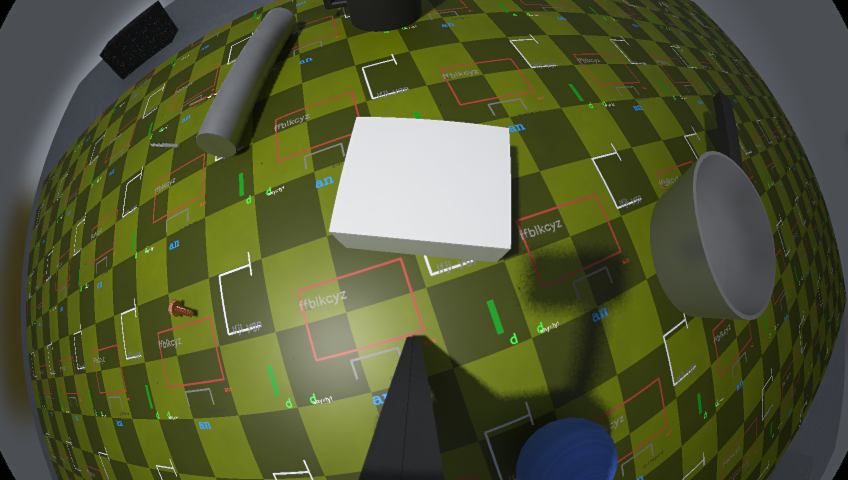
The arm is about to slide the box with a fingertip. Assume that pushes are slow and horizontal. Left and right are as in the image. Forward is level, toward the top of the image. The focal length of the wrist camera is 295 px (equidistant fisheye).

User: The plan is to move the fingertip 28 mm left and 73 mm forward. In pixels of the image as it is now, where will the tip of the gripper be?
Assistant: (372, 229)

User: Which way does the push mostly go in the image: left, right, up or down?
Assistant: up

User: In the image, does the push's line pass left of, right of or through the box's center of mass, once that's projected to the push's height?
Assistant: Left of it

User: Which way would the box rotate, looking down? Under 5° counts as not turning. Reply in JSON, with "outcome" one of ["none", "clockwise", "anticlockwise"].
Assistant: {"outcome": "clockwise"}
